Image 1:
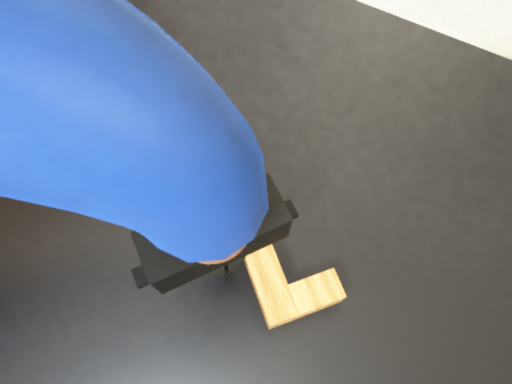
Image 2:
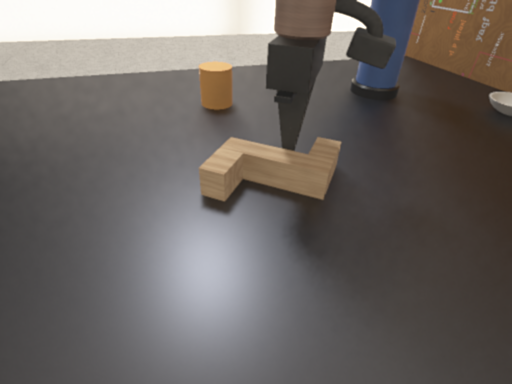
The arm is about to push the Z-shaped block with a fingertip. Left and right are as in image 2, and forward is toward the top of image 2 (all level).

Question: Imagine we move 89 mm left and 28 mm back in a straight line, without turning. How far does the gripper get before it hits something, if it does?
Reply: About 16 mm
